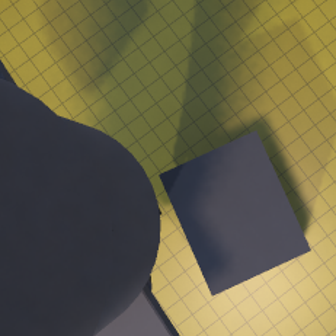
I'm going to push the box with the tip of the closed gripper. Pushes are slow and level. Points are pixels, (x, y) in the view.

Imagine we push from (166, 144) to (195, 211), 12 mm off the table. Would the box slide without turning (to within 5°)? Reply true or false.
false
